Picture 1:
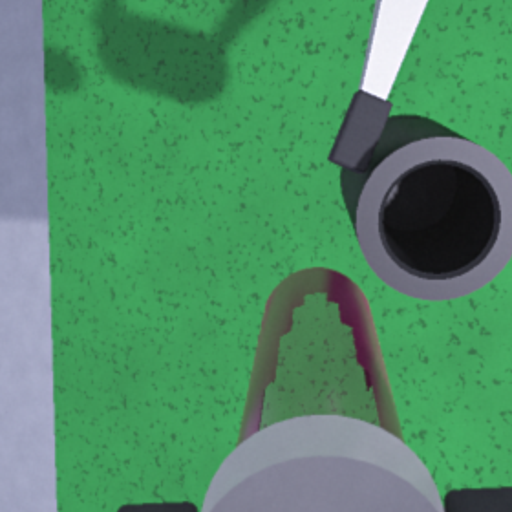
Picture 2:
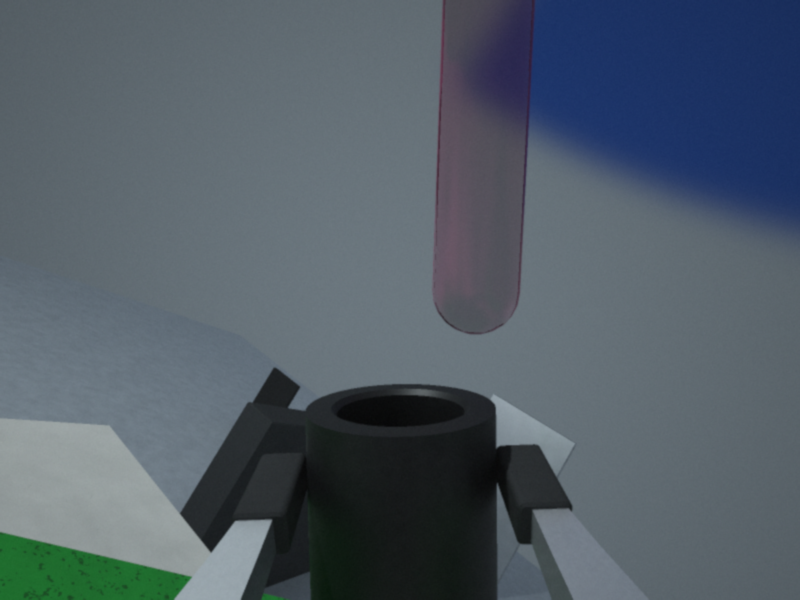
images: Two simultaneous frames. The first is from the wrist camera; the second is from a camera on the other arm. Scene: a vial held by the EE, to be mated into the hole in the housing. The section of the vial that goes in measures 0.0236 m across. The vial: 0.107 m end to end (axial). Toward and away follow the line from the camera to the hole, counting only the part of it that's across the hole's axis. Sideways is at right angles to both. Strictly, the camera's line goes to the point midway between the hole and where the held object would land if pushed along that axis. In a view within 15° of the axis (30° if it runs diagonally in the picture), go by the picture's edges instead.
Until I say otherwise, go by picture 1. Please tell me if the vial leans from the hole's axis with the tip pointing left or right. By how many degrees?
1° right
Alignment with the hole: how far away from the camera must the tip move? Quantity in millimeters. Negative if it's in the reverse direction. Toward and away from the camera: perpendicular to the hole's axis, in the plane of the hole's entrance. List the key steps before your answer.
Picture 1: tip at (317, 307), hole at (439, 220)
Picture 2: tip at (473, 333), hole at (400, 404)
Let g be the gap along the axis, d the offset away from picture 1's camera, and s the offset to the right in picture 1
s ≈ -34.3 mm
In picture 1 it looks -2.6 mm out along the axis: 0.28 g + 0.91 d + 0.29 s = -2.6
In picture 2 it looks 18.8 mm out along the axis: 0.96 g + 0.18 d - 0.19 s = 18.8
Solving: g = 12.0 mm, d = 4.4 mm
Final answer: -4.4
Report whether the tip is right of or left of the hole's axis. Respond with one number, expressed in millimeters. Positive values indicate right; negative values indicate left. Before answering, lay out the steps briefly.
Tip at (317, 307), hole at (439, 220)
Gap along the axis ≈ 11.9 mm
Pushed straight in, it lands at (315, 291)
Its miss has a component of 142.1 px left
Scale that way ≈ 4.15 px/mm
Offset = 142.1 / 4.15 = 34.2 mm
Final answer: -34.2
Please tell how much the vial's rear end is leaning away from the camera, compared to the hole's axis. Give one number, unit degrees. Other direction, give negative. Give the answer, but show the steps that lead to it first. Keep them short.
If it were straight, the vial would be seen about 18° from end-on
It's seen about 15° from end-on
Its rear end leans 18 - 15 = 3° closer to the camera, so its tip points farther from the camera
Final answer: -3
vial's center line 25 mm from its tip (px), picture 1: (317, 340)
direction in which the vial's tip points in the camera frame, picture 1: [0.00, -0.19, 0.98]
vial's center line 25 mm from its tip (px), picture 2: (477, 241)
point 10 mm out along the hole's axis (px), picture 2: (399, 358)
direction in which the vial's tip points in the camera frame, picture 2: [-0.03, 1.00, 0.08]
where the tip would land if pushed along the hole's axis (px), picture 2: (474, 376)
